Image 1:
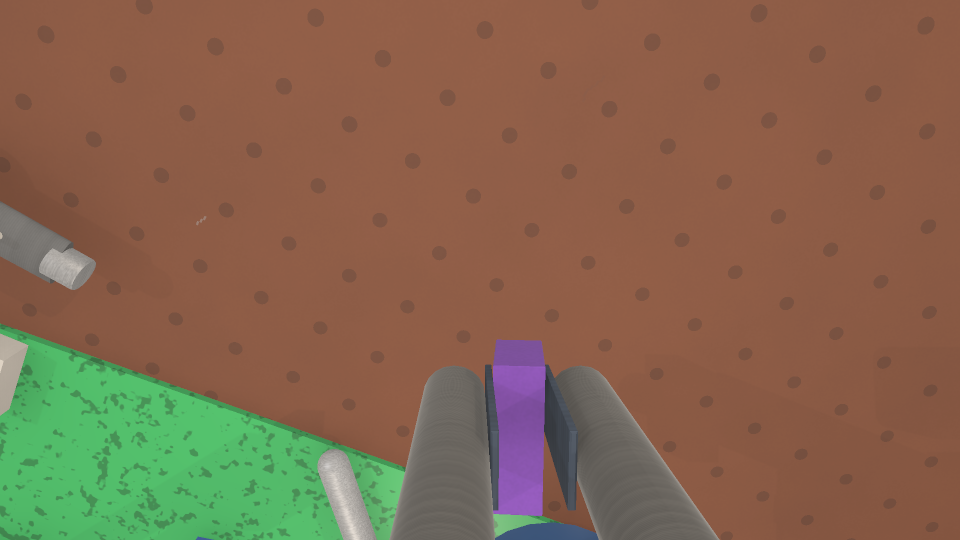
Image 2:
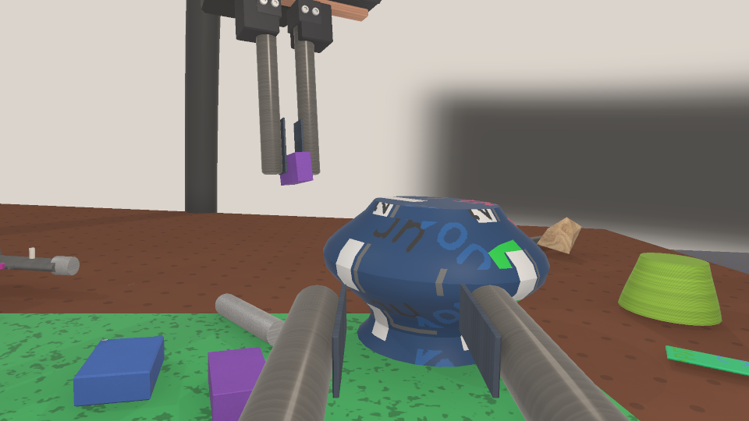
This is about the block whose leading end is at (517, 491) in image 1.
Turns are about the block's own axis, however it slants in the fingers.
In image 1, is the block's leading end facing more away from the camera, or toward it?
Away
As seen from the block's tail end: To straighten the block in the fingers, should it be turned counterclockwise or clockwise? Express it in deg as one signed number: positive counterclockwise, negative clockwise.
+4
